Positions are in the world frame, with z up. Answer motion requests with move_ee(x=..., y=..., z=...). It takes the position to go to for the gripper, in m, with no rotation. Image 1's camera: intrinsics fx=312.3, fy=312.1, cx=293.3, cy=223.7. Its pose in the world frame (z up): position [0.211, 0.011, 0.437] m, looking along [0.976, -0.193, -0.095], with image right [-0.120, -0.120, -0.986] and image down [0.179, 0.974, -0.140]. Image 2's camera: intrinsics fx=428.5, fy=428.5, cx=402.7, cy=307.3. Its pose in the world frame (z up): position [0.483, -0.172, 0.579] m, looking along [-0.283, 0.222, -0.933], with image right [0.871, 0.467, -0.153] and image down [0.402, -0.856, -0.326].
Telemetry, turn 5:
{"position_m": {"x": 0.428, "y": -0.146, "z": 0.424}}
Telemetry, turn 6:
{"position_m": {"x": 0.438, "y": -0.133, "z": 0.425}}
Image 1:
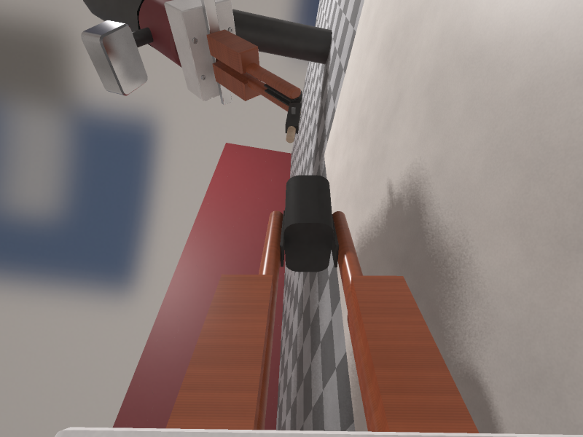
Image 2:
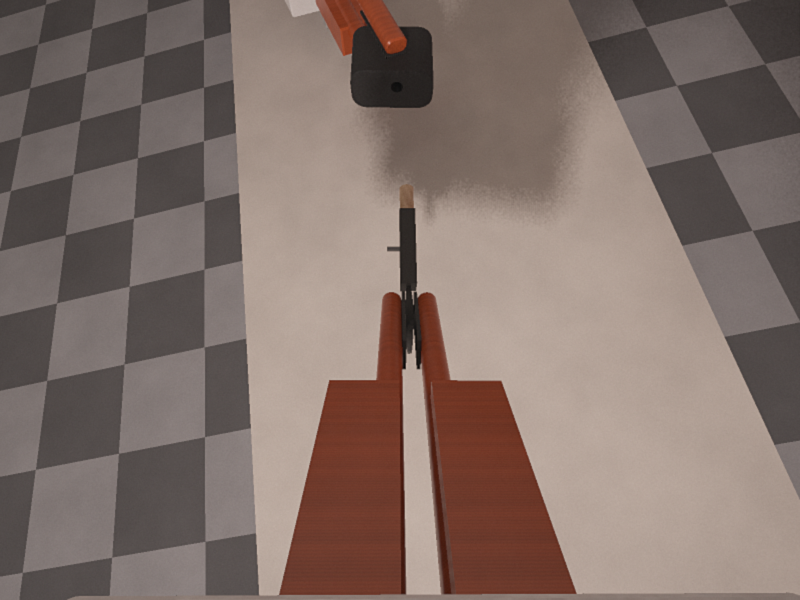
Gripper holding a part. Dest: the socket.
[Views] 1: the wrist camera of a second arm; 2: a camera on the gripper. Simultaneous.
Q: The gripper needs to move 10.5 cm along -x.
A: move_ee(x=0.333, y=-0.133, z=0.425)
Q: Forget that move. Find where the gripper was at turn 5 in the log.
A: {"x": 0.428, "y": -0.146, "z": 0.424}
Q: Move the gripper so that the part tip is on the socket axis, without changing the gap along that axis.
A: move_ee(x=0.433, y=-0.136, z=0.417)
